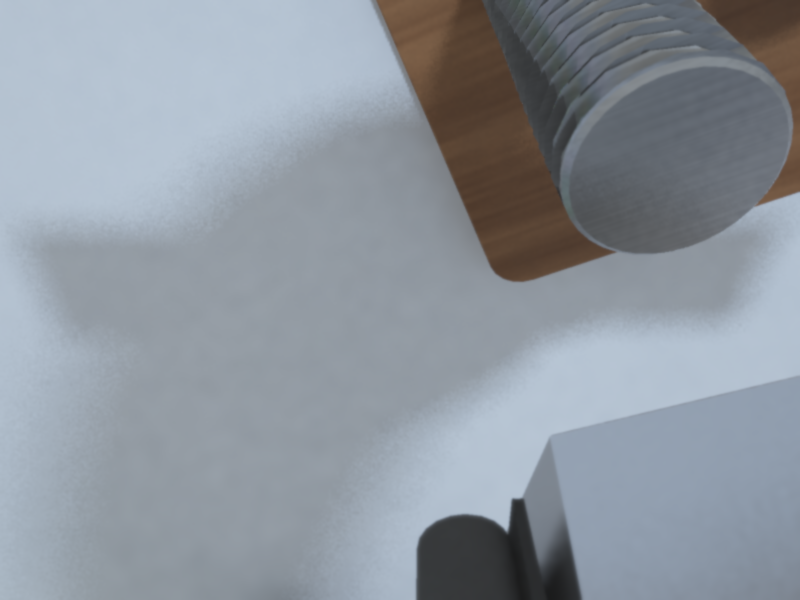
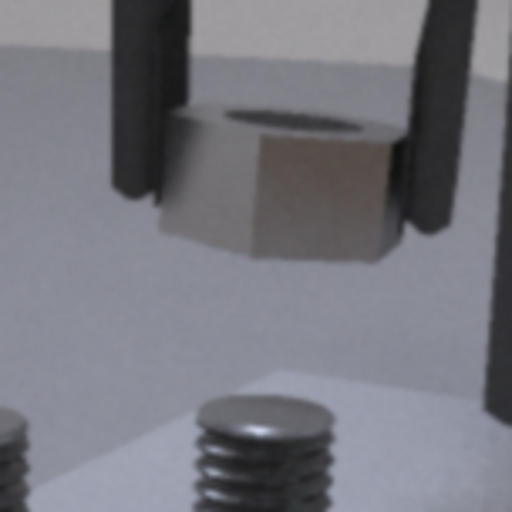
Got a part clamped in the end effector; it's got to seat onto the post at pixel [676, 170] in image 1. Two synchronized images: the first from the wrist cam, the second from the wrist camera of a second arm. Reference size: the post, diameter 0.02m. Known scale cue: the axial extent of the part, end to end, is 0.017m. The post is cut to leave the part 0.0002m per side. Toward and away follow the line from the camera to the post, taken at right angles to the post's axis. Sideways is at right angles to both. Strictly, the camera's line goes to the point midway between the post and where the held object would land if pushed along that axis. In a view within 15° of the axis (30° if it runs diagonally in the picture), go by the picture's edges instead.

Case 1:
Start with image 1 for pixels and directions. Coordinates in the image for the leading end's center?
(707, 516)

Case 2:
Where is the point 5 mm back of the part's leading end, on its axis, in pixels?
(729, 574)

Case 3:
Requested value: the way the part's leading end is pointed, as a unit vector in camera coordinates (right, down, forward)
[0.00, -0.67, 0.74]

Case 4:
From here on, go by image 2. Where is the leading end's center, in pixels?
(283, 238)

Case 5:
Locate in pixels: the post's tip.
(266, 410)

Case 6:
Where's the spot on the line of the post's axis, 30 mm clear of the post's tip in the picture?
(275, 195)

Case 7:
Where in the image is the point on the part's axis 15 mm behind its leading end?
(292, 135)

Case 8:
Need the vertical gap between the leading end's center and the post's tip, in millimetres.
20.9 mm

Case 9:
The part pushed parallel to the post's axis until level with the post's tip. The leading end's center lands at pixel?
(277, 376)

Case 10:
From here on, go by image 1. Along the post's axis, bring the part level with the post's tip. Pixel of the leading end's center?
(632, 334)

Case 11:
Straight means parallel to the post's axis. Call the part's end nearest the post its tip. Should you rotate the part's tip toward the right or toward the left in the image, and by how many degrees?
Toward the left, 1.8°

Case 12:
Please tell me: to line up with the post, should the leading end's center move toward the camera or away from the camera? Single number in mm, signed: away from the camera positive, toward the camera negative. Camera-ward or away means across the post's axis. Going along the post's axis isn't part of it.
-17.3

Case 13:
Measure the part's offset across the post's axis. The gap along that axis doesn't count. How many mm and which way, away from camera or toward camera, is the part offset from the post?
17.3 mm away from the camera.

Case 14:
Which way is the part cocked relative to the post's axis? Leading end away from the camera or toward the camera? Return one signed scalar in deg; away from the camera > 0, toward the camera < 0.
+2.0
